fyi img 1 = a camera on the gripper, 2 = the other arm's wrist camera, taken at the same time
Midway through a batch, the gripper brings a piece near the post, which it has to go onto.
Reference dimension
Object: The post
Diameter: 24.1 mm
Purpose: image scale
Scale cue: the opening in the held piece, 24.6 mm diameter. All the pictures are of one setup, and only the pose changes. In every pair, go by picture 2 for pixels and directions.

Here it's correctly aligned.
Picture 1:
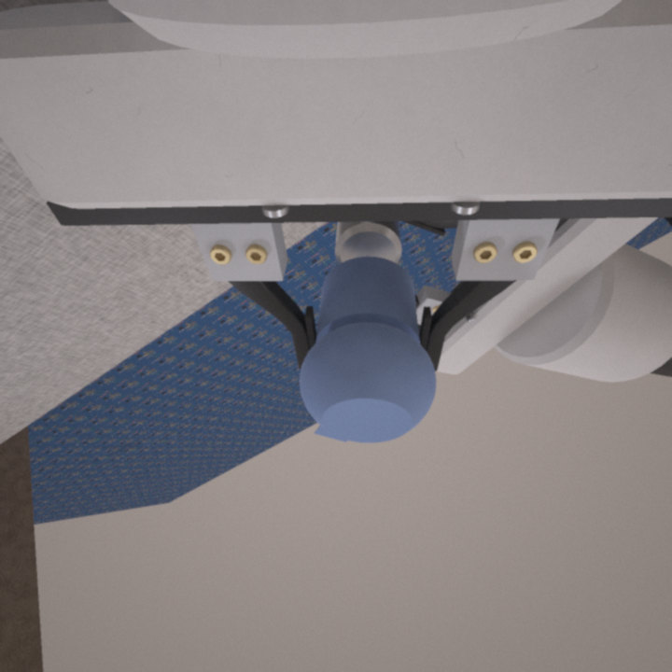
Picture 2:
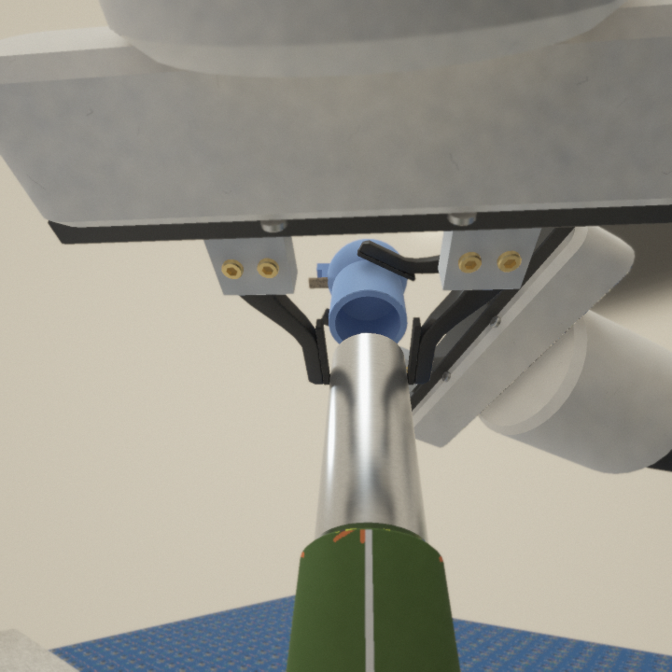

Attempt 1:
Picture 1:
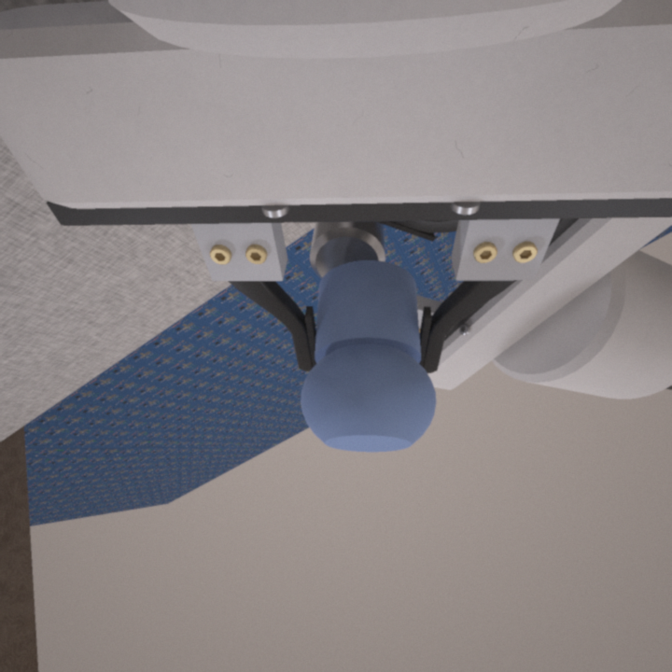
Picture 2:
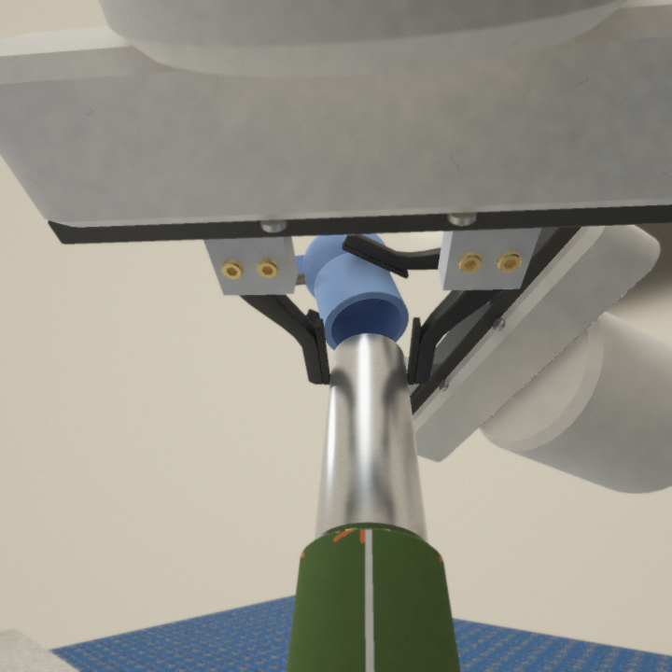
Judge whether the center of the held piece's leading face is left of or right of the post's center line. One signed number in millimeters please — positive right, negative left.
0
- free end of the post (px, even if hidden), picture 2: (368, 358)

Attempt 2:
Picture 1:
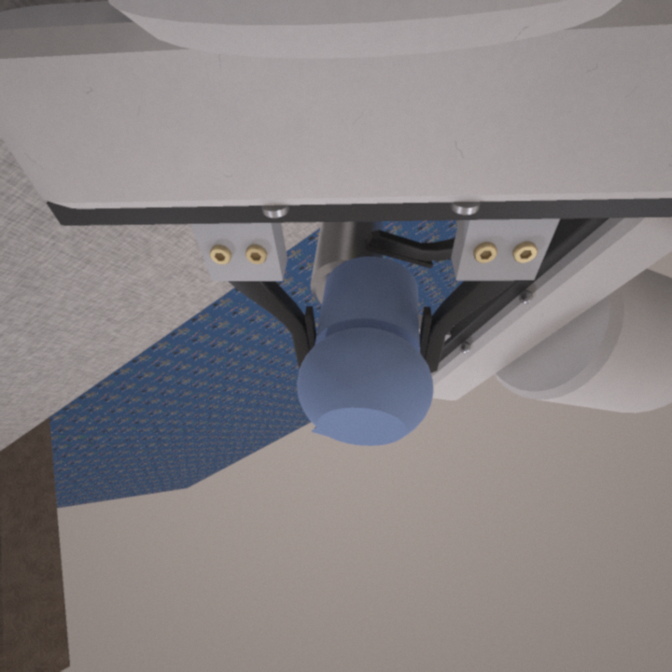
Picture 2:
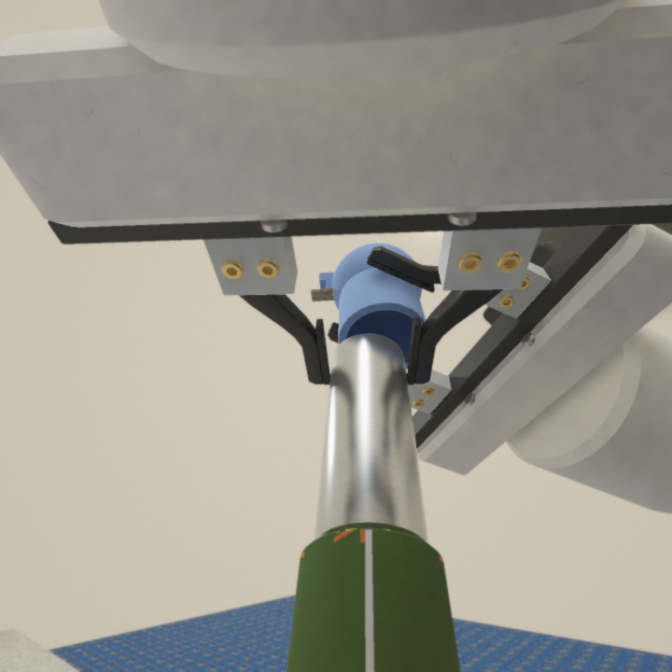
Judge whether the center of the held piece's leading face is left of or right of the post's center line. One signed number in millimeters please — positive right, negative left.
5
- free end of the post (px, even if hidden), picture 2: (368, 358)

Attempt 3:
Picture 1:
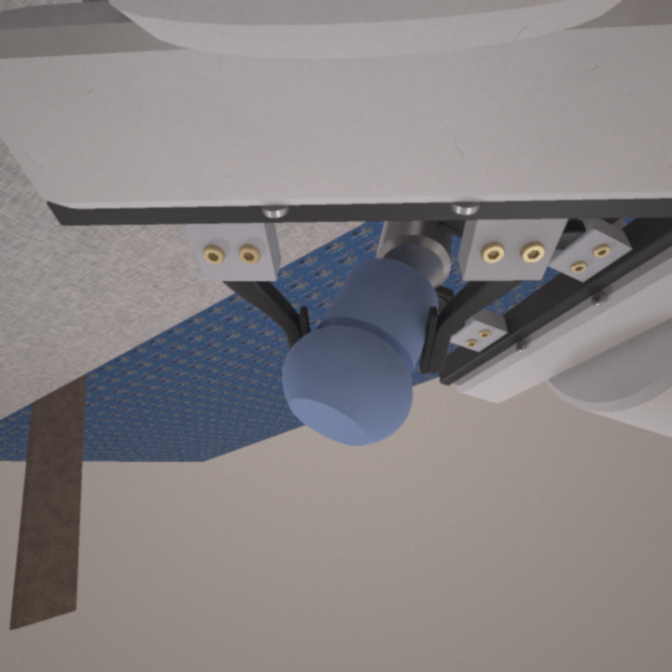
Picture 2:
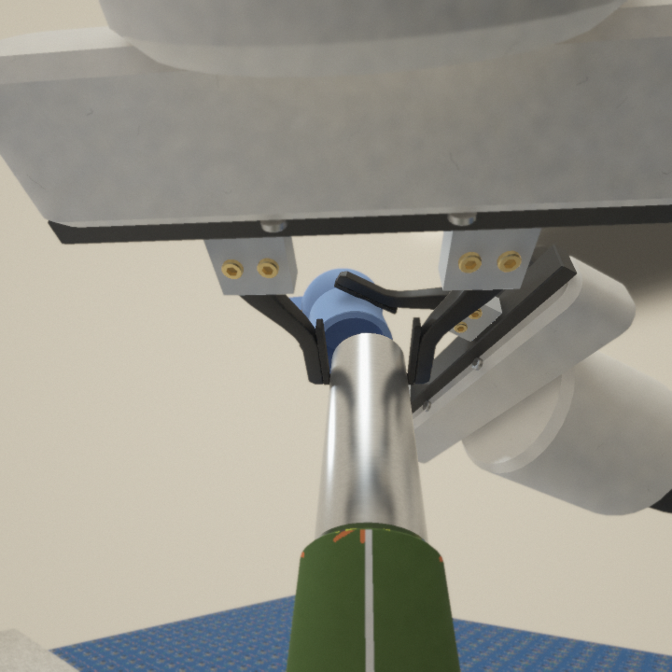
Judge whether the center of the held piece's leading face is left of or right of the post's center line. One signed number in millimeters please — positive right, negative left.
-5
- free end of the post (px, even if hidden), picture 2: (368, 358)
